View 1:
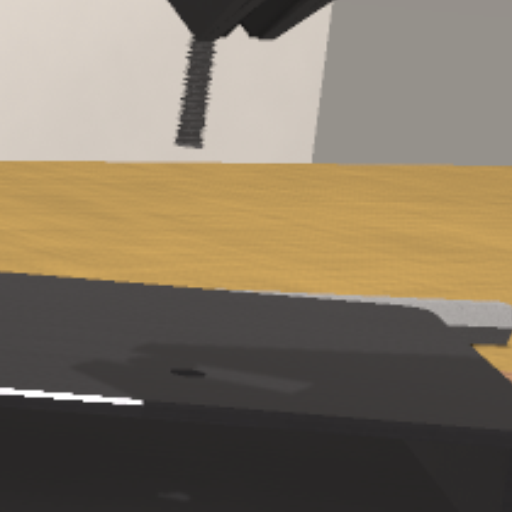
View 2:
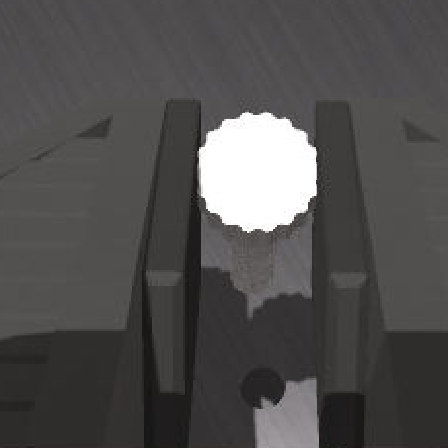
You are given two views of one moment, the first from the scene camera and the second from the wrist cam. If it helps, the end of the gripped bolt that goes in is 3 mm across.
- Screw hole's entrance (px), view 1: x=188, y=373
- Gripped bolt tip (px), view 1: x=188, y=146
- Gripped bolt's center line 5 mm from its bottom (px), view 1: x=195, y=92
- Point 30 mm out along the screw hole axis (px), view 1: x=224, y=60
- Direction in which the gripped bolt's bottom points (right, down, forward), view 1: [-0.11, 0.93, 0.35]
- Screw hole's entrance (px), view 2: x=262, y=385
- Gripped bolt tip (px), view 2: x=251, y=274
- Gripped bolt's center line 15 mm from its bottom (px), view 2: x=255, y=206
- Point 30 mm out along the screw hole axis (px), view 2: x=266, y=270
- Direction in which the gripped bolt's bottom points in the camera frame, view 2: [-0.02, 0.36, 0.93]
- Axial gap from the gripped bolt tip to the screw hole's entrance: 22 mm
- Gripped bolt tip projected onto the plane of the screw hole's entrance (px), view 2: x=251, y=356
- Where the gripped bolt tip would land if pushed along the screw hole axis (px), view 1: x=163, y=370

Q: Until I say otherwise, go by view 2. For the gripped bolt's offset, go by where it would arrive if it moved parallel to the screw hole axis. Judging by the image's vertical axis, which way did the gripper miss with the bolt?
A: Up

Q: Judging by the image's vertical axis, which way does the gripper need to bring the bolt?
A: Down

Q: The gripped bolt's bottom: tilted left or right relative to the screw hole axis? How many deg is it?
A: 1° left

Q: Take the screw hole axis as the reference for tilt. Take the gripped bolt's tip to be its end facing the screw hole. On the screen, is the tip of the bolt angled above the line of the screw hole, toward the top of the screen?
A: Yes

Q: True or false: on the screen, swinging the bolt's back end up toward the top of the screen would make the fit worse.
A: False
